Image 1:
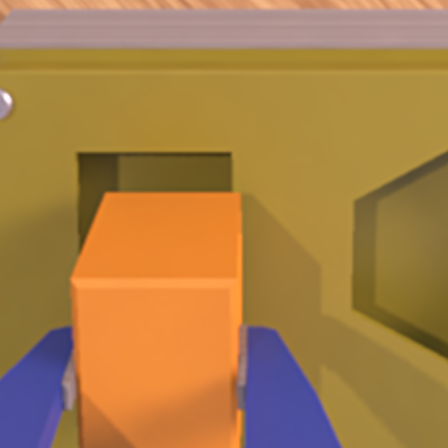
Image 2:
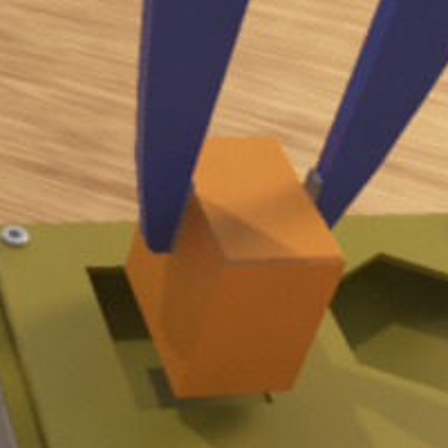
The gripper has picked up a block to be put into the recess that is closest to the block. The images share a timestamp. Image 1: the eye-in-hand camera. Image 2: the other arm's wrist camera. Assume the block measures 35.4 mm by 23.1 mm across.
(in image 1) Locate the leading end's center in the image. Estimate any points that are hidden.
(175, 285)

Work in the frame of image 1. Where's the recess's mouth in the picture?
(156, 257)

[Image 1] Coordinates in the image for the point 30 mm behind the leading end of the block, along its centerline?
(159, 380)

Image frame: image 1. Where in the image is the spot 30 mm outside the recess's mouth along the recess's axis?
(135, 344)

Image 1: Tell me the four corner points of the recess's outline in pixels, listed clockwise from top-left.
(74, 151), (232, 151), (233, 358), (83, 358)

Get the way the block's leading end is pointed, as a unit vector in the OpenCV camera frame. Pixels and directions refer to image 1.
[0.00, -0.22, 0.97]

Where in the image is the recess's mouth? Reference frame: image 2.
(175, 332)

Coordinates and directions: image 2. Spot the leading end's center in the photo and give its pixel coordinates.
(203, 330)

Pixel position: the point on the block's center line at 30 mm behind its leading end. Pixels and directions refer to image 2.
(246, 212)

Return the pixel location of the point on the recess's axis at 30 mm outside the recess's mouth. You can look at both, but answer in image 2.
(215, 216)

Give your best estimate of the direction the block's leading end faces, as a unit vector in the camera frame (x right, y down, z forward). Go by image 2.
[-0.13, 0.70, 0.71]

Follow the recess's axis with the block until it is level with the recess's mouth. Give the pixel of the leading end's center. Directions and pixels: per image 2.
(198, 344)

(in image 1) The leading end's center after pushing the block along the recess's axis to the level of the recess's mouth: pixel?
(177, 276)

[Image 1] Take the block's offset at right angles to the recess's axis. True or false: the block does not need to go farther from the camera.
True

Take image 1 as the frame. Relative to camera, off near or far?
Far
